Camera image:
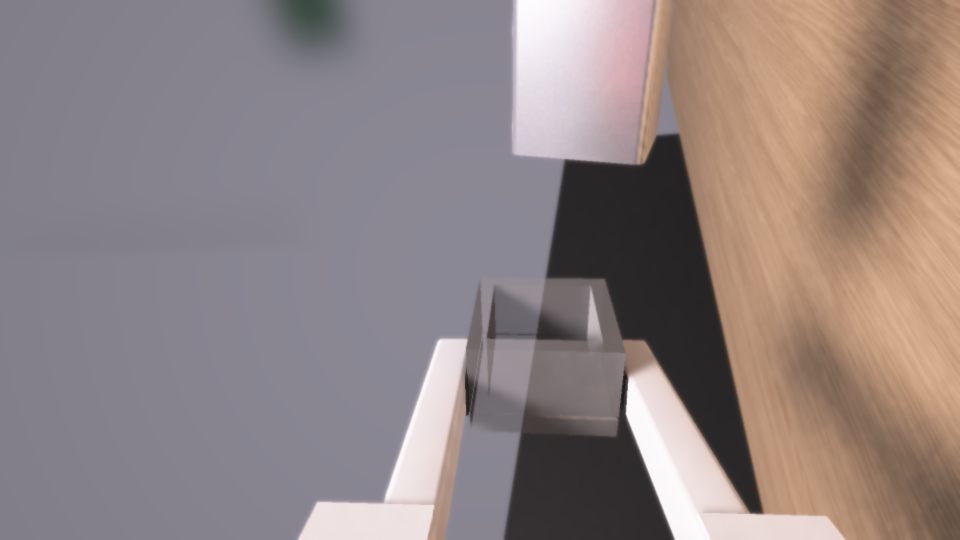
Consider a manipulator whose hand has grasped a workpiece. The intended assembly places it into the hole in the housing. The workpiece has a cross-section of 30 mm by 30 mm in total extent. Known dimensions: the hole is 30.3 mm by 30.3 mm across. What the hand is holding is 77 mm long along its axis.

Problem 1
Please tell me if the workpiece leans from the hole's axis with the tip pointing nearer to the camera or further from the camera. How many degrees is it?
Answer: 1° further
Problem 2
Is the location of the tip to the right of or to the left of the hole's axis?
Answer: right
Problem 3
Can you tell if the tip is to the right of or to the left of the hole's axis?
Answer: right
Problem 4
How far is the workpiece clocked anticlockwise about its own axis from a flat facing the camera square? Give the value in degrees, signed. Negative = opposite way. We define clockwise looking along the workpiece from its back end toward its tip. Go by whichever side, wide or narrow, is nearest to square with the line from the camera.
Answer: -11
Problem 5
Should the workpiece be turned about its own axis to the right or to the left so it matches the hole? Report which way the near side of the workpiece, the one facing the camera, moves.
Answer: right
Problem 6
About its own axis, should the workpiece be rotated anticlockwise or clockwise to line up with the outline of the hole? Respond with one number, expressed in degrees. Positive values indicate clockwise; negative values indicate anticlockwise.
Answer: -17
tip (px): [587, 143]
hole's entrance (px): [542, 310]
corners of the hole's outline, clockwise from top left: [494, 285], [590, 286], [603, 341], [486, 338]
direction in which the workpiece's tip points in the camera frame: [0.02, 0.88, 0.47]
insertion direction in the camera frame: [0.04, 0.90, 0.44]
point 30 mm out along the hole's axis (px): [545, 211]
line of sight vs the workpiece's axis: 76°
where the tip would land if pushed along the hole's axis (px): [577, 310]
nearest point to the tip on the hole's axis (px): [546, 144]
